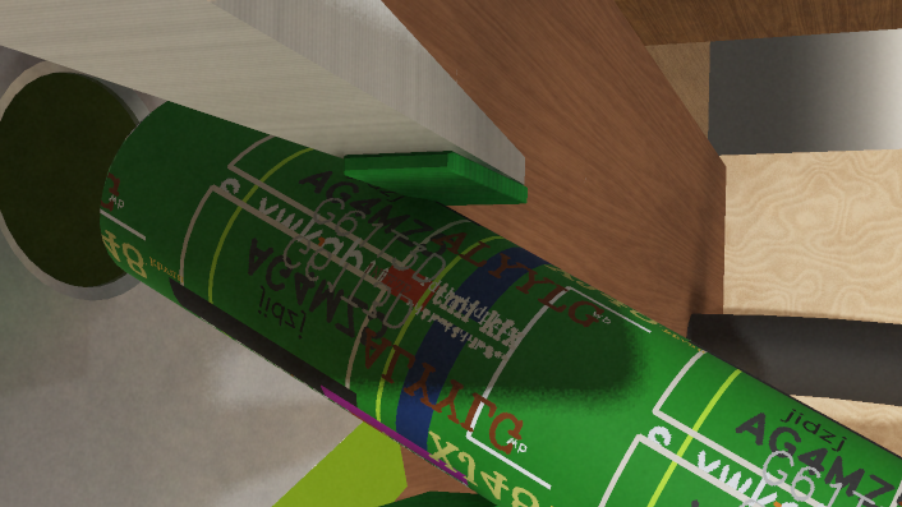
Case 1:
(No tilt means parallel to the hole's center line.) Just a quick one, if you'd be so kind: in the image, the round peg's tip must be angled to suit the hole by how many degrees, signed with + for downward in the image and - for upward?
+27°

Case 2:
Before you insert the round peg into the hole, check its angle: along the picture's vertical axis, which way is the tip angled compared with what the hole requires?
Up

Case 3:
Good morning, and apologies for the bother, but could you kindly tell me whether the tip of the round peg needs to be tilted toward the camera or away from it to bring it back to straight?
Toward

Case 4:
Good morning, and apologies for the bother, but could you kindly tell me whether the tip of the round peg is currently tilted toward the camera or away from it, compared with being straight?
Away

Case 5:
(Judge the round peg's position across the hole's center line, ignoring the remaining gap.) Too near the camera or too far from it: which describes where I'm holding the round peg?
Too far from it.

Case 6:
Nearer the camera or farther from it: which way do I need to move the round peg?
Nearer the camera.
